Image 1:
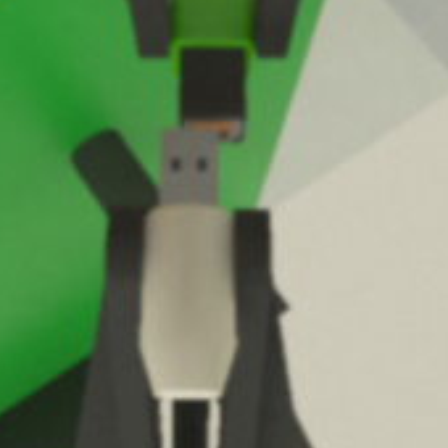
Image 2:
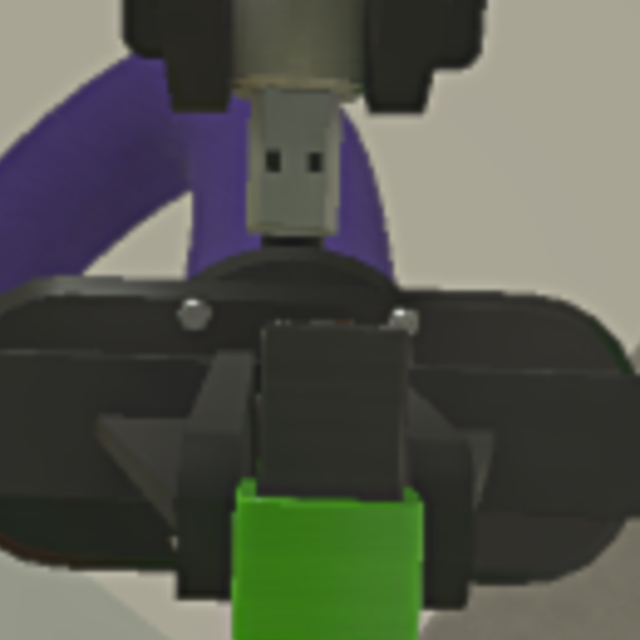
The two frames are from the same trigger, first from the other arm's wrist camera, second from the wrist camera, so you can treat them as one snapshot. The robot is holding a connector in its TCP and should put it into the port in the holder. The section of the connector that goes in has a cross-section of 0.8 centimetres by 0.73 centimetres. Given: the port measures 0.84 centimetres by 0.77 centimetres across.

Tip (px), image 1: x=189, y=138
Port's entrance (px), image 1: x=212, y=131
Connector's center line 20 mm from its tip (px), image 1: x=188, y=273
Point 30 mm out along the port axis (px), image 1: x=213, y=312
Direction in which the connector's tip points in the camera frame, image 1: [0.00, -0.93, 0.37]
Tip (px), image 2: x=291, y=232
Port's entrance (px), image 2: x=334, y=324
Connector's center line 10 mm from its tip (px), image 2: x=295, y=118
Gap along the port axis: 0.0078 m
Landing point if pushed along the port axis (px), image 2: x=288, y=321
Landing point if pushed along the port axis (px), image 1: x=190, y=89
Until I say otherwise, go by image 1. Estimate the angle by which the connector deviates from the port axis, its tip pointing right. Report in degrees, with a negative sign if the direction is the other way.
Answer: 0
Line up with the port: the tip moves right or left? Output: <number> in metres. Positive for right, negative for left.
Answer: 0.0035
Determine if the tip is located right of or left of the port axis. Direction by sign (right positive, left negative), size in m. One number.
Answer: -0.0035
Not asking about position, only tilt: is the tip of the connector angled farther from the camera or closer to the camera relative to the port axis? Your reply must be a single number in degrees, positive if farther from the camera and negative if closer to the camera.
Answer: 2
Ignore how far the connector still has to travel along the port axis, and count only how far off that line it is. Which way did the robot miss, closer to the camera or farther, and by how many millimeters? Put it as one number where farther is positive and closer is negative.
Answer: -15.1 mm
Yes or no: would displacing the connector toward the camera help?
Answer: No
